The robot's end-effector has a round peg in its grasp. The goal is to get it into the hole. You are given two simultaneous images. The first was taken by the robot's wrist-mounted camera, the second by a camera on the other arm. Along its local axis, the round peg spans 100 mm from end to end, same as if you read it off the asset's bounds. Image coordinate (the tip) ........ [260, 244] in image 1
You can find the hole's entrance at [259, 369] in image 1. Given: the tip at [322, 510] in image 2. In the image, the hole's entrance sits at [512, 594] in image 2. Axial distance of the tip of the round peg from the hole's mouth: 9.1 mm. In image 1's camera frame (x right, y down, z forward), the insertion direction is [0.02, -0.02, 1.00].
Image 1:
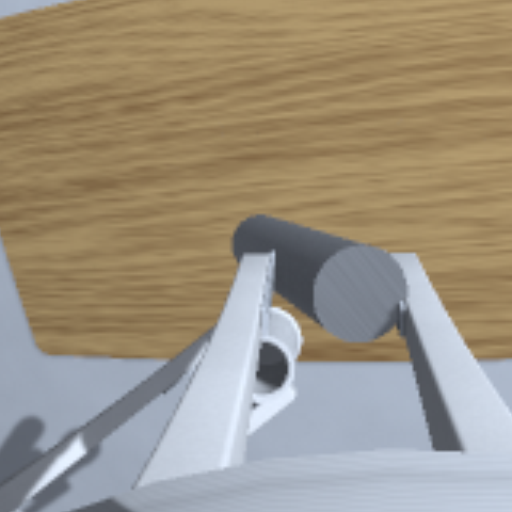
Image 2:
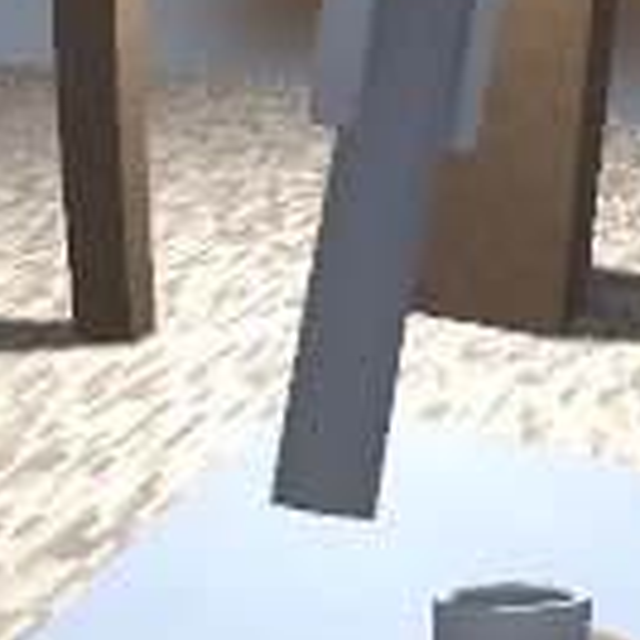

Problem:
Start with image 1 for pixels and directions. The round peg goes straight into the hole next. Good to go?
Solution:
No. Tilt the round peg's back end 13.7 deg to the left, pivoting on its tip. Move the round peg 1.1 mm to the left and 40.2 mm toward the bottom of the picture. Then push it straight in.
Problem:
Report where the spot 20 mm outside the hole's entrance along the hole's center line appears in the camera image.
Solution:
[255, 386]
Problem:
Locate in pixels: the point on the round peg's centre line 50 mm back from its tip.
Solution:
[298, 262]
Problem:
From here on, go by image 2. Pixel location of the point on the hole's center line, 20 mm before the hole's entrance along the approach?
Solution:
[512, 450]
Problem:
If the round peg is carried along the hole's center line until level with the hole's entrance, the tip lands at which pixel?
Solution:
[323, 566]
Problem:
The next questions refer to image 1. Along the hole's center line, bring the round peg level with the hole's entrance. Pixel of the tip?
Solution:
[262, 241]
